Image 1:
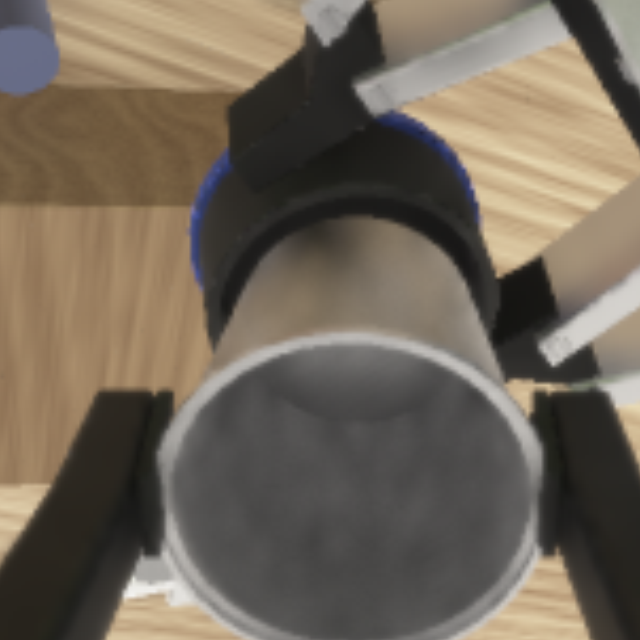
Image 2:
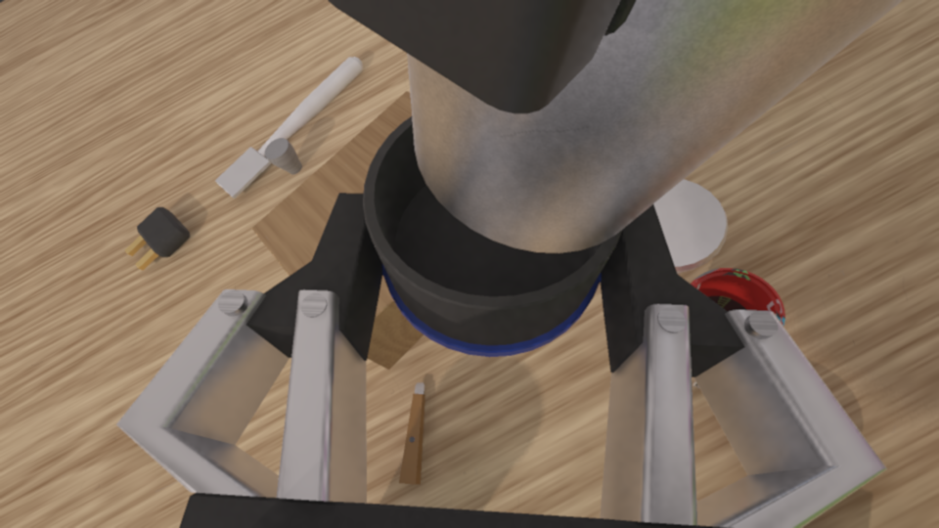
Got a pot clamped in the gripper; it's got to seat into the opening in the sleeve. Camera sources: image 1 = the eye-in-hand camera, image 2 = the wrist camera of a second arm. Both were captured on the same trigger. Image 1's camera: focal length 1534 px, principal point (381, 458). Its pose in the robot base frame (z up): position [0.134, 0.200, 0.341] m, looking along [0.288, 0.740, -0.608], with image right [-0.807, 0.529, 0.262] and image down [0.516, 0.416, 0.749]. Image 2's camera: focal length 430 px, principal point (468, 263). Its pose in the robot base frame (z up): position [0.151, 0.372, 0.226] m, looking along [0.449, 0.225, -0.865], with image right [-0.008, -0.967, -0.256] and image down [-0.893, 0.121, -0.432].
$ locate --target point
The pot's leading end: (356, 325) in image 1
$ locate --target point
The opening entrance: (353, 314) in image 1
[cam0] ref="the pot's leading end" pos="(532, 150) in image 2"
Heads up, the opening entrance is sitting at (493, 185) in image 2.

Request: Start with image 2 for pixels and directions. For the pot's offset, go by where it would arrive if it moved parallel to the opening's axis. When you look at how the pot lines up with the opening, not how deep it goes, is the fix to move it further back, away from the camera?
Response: Yes

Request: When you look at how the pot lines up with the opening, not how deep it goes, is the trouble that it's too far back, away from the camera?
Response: No

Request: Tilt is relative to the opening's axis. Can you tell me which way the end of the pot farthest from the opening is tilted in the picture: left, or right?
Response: Right

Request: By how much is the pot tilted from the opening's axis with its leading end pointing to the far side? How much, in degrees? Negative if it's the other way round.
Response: -4

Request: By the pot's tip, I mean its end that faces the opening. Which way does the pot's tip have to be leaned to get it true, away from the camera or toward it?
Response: Away
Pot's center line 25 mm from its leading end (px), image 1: (354, 399)
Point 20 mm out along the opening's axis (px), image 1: (369, 381)
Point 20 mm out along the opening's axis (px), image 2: (496, 106)
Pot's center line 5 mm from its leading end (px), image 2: (541, 128)
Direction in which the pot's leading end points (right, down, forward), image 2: [-0.16, 0.47, 0.87]
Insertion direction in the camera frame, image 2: [0.03, 0.44, 0.90]
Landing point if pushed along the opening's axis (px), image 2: (525, 196)
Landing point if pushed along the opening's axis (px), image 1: (346, 283)
